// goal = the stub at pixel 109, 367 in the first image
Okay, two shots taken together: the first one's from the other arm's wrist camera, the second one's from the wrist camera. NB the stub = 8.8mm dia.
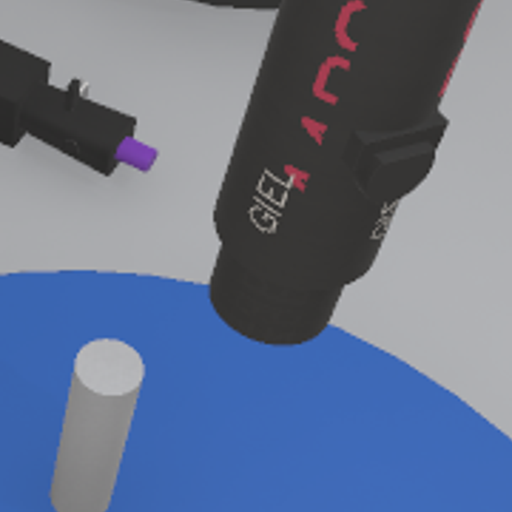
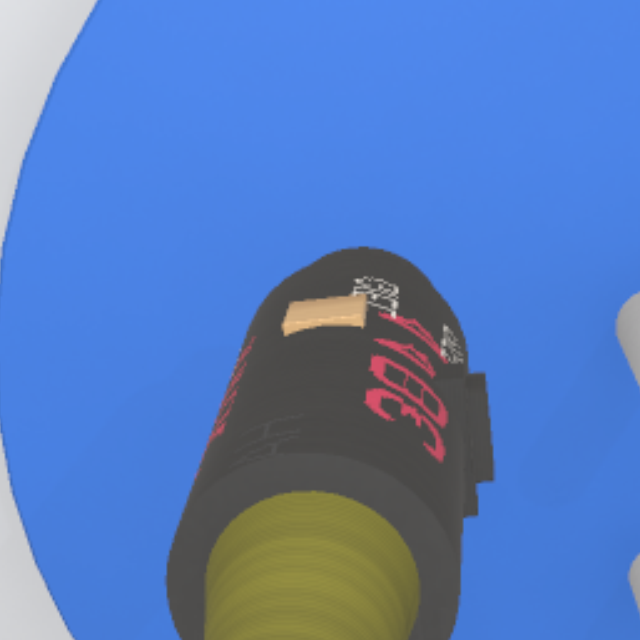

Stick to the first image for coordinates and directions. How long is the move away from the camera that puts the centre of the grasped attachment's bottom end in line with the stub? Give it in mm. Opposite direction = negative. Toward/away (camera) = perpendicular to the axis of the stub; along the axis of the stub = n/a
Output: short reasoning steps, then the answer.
The first image: leading end at (269, 299), stub at (109, 367)
The second image: leading end at (362, 329), stub at (347, 475)
Let g be the gap along the axis, d the offset away from the first image's camera, and s the offset to the right in the first image
s ≈ 16.8 mm
In the first image it looks 12.5 mm out along the axis: 0.59 g + 0.8 d - 0.06 s = 12.5
In the second image it looks -13.6 mm out along the axis: 0.42 g - 0.53 d - 0.74 s = -13.6
Solving: g = 9.6 mm, d = 9.8 mm
=> -9.8
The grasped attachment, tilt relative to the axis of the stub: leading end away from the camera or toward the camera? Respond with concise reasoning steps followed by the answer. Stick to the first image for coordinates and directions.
If it were straight, the grasped attachment would be seen about 41° from end-on
It's seen about 46° from end-on
Its back end leans 46 - 41 = 5° away from the camera, so its leading end points toward the camera
=> toward
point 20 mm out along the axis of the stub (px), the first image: (132, 265)
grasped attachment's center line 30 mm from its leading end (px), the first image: (340, 107)
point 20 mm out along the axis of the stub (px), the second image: (350, 565)
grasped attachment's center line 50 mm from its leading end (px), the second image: (321, 545)
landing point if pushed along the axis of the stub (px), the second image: (361, 296)
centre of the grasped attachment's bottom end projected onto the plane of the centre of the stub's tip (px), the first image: (252, 345)
